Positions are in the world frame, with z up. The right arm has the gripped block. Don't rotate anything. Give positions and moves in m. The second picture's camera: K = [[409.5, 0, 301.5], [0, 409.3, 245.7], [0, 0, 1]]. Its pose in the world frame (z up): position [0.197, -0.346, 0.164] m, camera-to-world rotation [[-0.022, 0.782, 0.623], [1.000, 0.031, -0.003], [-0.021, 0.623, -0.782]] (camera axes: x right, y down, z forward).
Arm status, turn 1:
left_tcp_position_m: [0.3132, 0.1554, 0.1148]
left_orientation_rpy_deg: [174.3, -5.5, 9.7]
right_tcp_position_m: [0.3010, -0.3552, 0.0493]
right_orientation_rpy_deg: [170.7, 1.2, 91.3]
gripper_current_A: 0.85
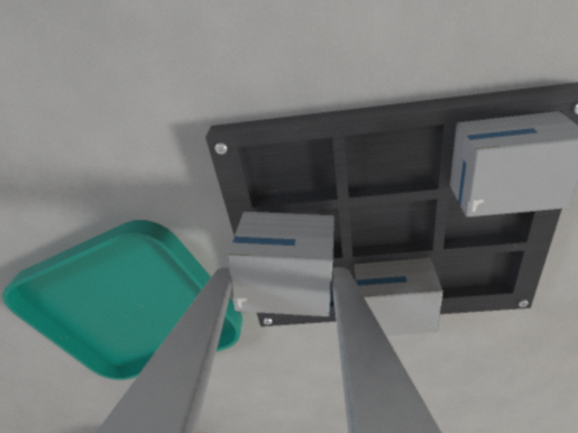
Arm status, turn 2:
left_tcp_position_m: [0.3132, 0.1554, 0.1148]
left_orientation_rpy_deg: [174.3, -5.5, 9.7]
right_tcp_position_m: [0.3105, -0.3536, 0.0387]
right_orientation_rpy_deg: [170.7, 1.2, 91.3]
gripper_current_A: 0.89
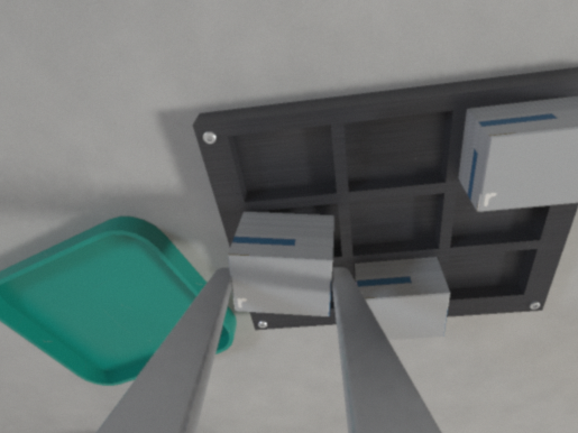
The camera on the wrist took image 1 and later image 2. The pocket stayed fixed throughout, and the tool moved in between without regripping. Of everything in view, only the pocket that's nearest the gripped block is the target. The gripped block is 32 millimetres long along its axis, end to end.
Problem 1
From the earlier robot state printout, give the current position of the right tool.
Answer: [0.3105, -0.3536, 0.0387]
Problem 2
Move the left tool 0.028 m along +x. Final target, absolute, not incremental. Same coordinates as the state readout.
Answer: [0.3412, 0.1554, 0.1148]
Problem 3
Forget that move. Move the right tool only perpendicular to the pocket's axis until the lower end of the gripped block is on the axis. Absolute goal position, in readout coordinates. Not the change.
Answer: [0.3101, -0.3504, 0.0387]
